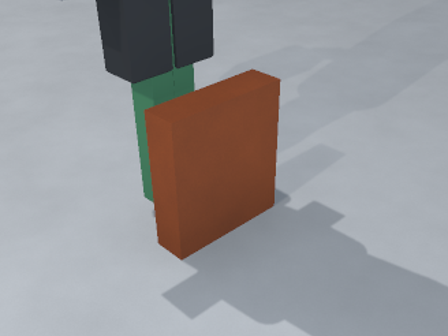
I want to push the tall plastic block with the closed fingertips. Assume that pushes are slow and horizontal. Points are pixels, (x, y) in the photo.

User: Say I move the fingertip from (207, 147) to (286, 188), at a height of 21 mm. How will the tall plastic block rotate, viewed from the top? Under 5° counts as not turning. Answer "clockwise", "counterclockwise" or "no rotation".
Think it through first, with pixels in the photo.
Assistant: In the photo, it goes mostly right.
The center of mass is at (217, 164). Projected to the push's height, it's at (217, 189).
The push's line passes above the center of mass.
Pushing right, above the center of mass, turns it clockwise.
Answer: clockwise
